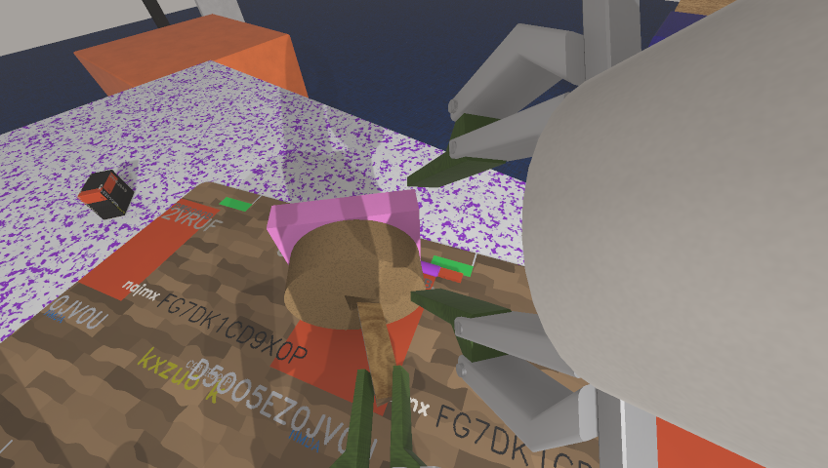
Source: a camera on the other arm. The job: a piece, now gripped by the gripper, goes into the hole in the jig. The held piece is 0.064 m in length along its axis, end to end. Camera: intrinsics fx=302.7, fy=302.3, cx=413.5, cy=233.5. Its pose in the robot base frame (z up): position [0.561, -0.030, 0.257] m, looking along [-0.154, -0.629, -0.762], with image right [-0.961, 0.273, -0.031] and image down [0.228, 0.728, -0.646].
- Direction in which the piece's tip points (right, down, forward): [-0.29, -0.73, 0.62]
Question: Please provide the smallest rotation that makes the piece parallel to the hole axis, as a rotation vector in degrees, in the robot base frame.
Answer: [0, 0, -9]
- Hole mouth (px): (357,302)
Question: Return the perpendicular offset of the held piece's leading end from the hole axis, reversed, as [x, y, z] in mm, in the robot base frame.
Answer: [5.3, -0.7, 3.8]
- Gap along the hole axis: 2.9 mm
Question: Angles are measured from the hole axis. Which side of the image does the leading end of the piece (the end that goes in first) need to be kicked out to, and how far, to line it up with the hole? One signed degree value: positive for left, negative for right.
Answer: -9°
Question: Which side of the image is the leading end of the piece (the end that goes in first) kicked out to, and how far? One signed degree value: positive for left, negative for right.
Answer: 9°
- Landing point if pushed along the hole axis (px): (365,303)
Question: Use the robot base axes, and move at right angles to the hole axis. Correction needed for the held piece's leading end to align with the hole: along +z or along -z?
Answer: +z
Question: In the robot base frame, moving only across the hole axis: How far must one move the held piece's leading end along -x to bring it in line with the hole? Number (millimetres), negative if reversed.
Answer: -5.3
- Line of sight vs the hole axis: 61°
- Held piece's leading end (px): (365,307)
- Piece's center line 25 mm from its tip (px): (372,339)
